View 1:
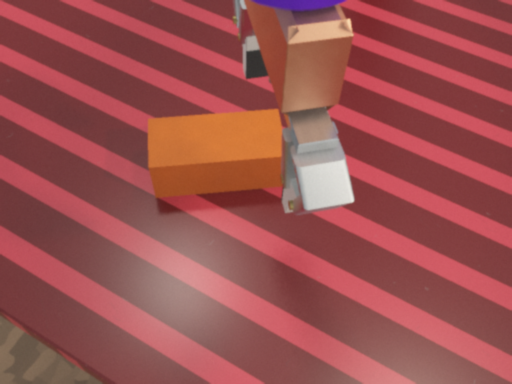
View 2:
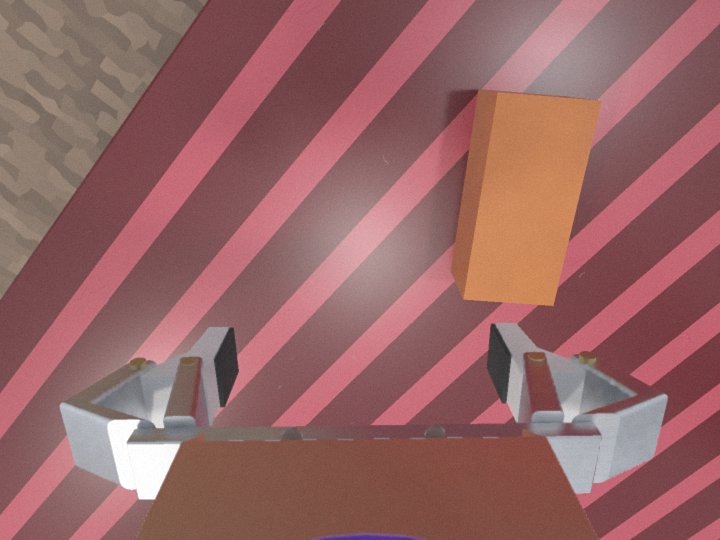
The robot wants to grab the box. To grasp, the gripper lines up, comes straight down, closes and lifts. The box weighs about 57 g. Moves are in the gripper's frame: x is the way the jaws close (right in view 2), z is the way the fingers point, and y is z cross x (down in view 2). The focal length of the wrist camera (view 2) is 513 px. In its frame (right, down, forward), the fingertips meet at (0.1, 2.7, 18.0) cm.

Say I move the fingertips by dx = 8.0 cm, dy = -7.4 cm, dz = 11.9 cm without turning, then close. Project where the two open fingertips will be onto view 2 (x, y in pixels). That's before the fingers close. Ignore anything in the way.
(428, 103) and (600, 100)

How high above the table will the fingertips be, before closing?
2.2 cm

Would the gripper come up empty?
No

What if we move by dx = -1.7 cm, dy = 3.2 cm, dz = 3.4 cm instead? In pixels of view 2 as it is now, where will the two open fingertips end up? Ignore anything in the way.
(221, 373) and (424, 370)

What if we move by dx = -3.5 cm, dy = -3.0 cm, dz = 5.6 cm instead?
(176, 223) and (380, 220)

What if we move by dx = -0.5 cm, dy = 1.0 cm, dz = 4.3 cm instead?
(250, 320) and (452, 317)

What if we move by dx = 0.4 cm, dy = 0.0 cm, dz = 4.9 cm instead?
(270, 292) and (471, 289)
